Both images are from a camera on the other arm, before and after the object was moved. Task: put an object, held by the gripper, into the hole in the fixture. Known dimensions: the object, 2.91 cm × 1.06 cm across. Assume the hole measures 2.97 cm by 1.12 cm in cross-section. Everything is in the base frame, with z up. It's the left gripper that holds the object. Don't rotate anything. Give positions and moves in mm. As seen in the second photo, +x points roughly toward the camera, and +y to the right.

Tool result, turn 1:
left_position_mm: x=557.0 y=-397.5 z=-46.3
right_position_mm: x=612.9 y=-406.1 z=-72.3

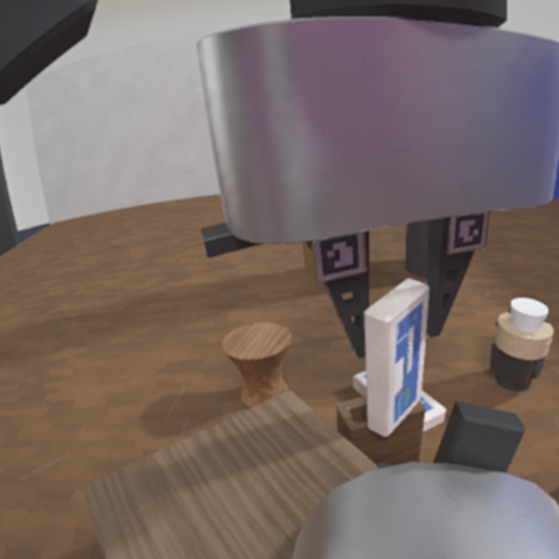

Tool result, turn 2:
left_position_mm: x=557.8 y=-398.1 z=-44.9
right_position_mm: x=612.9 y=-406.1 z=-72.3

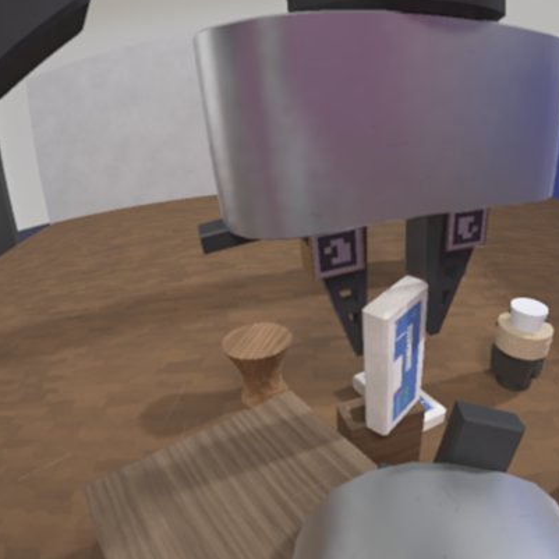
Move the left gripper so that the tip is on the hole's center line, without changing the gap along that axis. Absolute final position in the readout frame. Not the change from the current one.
x=548.0 y=-403.5 z=-44.9
